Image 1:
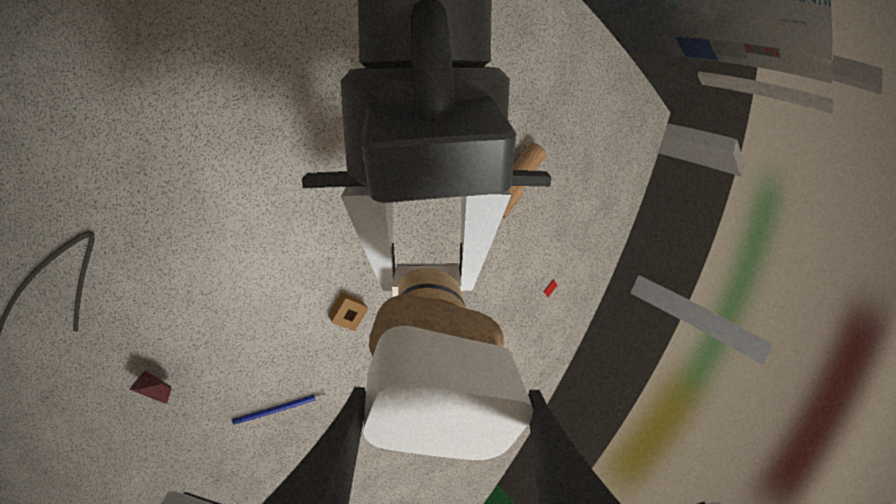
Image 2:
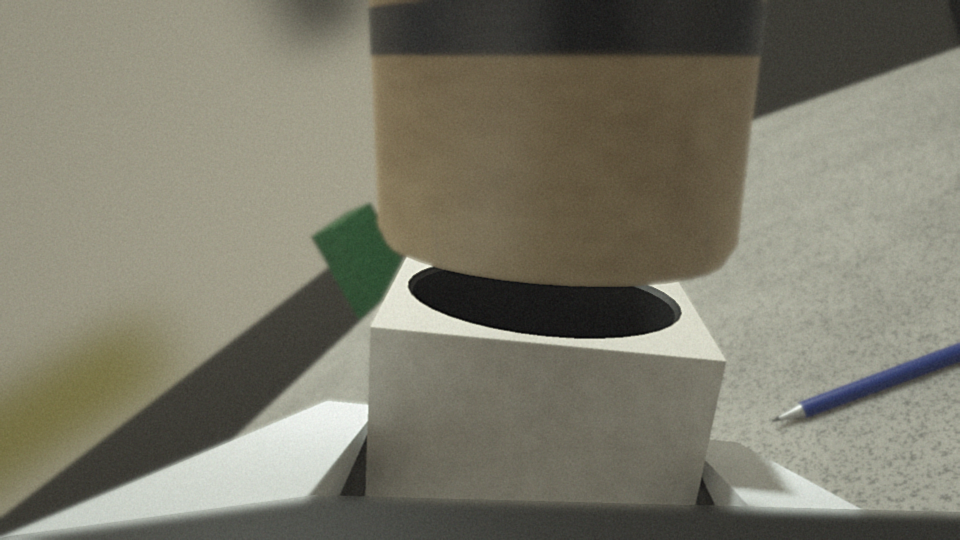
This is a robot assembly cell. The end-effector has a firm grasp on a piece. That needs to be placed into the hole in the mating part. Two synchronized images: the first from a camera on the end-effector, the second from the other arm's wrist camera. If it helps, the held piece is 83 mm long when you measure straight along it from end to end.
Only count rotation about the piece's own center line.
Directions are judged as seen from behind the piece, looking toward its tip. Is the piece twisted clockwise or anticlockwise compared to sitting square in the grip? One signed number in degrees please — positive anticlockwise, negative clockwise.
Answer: -20
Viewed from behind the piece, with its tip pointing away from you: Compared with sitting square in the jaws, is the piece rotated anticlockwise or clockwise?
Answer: Clockwise
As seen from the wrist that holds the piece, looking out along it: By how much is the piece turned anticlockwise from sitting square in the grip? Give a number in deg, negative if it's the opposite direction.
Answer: -20
